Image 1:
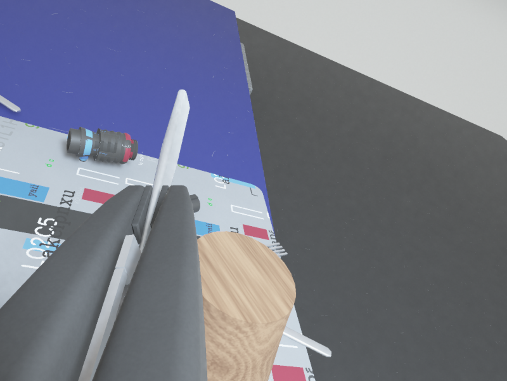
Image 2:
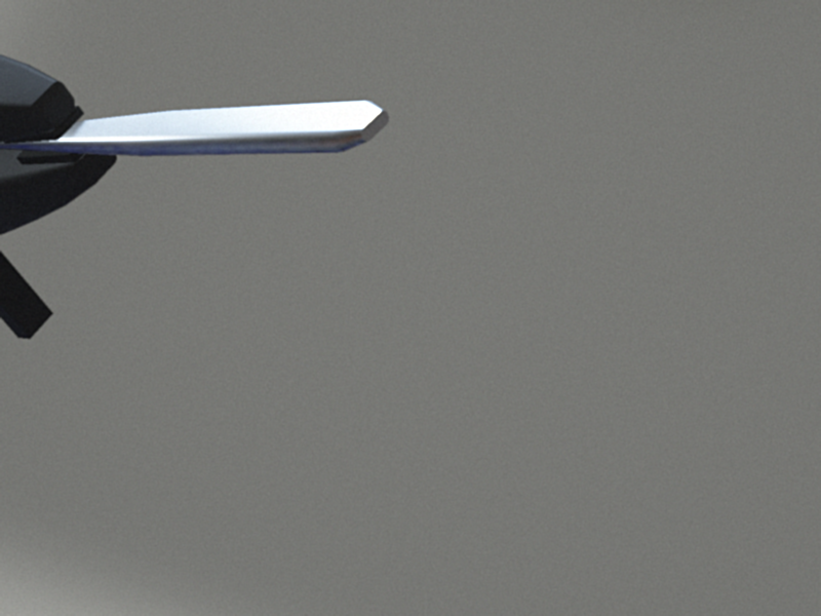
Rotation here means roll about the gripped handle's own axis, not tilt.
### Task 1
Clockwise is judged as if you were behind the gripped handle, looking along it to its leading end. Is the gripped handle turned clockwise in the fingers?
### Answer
no

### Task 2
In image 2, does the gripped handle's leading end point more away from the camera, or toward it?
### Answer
toward

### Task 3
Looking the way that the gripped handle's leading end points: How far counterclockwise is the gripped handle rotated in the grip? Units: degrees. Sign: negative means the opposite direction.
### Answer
7

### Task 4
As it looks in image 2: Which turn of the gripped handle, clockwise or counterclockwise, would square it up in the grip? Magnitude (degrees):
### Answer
7 degrees counterclockwise
